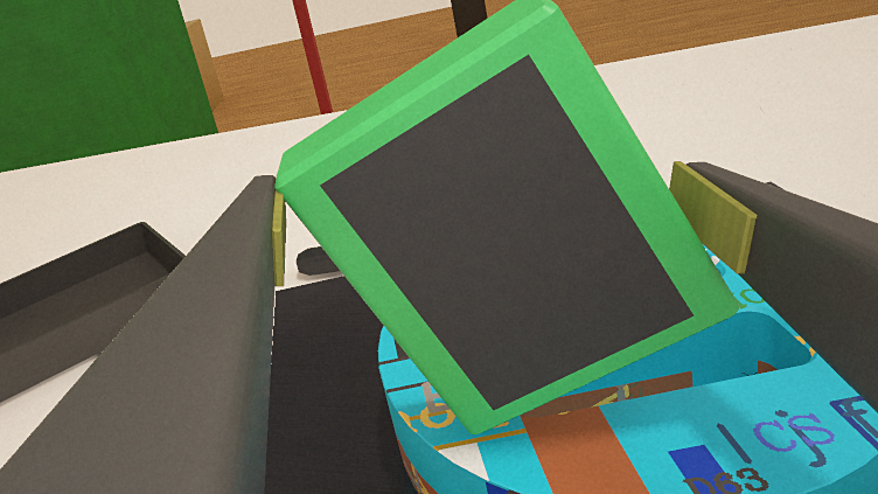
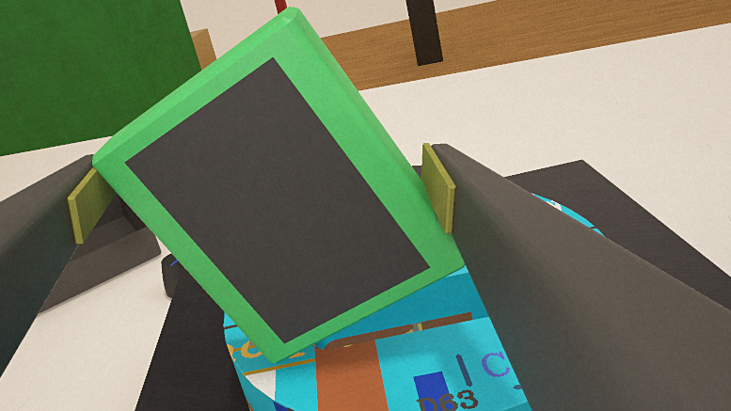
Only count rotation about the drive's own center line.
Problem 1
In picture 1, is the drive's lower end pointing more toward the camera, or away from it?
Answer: away

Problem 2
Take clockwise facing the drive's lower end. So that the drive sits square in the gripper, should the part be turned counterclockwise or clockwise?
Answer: clockwise

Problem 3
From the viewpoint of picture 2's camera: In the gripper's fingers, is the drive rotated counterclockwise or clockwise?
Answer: clockwise
